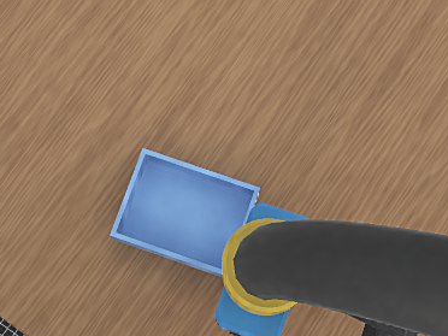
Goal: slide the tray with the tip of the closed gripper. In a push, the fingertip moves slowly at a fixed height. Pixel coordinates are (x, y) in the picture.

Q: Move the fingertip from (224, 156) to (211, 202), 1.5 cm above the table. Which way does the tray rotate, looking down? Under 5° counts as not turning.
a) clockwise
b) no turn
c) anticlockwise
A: a
